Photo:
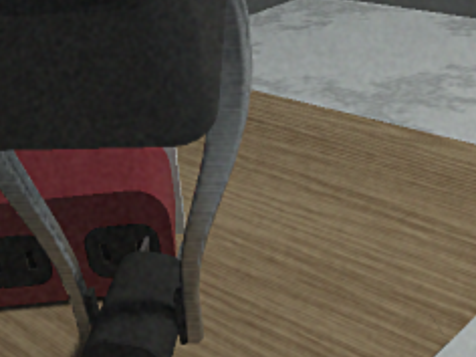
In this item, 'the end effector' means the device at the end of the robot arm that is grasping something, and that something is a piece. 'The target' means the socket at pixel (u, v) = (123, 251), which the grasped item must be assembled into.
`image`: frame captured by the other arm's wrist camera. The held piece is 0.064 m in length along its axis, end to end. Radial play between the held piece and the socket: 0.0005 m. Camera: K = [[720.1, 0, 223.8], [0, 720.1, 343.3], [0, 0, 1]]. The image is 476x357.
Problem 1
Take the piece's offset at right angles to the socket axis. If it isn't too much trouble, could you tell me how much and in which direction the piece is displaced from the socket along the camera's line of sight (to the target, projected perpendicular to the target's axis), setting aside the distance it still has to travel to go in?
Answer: 7 mm toward the camera
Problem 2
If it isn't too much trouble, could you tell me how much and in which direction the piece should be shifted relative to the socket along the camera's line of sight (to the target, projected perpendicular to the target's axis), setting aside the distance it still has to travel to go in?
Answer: 7 mm away from the camera
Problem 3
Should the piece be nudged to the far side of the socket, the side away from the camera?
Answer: Yes
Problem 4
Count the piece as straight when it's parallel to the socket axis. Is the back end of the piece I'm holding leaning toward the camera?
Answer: No.
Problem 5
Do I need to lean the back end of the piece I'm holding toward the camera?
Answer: Yes.
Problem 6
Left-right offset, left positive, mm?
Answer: -15 mm
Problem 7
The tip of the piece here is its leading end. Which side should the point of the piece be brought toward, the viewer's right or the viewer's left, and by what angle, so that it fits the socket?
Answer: The viewer's left, 10°
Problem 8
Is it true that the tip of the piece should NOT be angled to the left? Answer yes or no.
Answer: no
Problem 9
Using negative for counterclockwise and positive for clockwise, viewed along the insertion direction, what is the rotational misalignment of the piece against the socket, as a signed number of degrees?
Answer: +10°
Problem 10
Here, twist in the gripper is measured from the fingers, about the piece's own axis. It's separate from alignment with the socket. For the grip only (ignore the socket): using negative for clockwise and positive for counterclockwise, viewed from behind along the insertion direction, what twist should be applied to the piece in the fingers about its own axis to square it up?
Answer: 10°
